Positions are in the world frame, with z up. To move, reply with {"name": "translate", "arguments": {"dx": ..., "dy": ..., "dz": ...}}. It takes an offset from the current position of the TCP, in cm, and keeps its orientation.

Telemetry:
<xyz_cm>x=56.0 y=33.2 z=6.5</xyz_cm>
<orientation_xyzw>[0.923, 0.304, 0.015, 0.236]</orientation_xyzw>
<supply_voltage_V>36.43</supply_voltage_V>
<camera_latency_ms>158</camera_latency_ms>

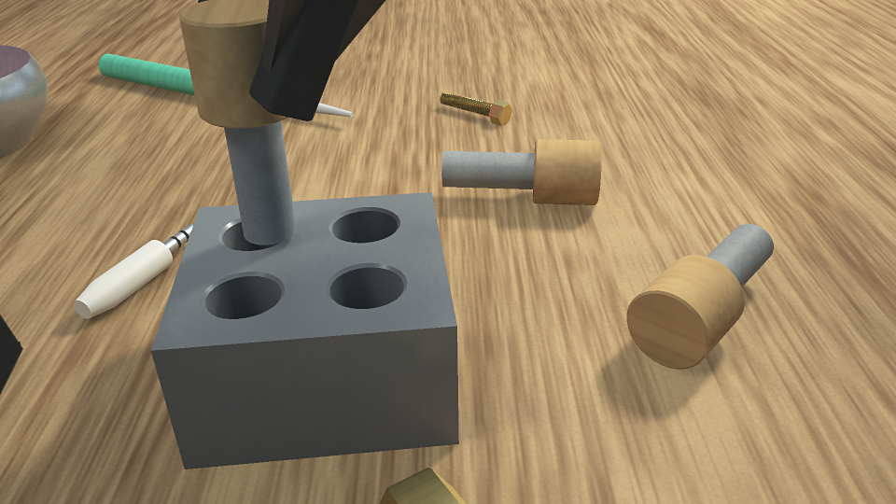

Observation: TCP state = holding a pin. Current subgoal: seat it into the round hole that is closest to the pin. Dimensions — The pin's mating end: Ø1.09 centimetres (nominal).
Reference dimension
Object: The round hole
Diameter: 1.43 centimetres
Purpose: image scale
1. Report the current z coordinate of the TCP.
6.5
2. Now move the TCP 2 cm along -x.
{"name": "translate", "arguments": {"dx": -2.0, "dy": 0.0, "dz": 0.0}}
